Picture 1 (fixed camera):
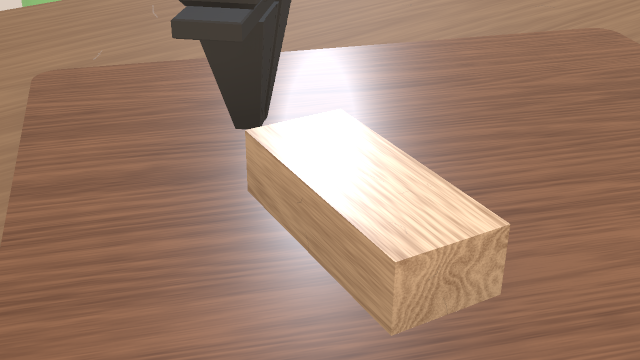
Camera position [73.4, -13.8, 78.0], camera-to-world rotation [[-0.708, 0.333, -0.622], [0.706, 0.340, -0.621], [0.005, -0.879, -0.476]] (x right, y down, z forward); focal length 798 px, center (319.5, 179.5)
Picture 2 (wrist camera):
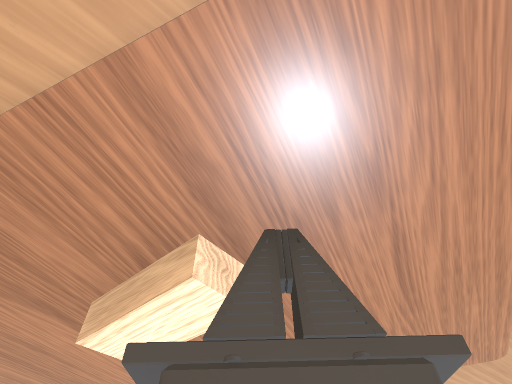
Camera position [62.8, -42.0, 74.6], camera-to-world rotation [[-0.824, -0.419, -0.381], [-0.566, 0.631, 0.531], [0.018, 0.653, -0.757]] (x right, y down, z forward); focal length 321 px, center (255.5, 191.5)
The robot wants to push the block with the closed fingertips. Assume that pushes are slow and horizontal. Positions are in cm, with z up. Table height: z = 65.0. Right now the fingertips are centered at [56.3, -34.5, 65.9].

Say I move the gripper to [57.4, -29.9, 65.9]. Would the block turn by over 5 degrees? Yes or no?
No

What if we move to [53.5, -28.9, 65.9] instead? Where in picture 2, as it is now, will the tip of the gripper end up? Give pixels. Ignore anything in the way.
[259, 314]
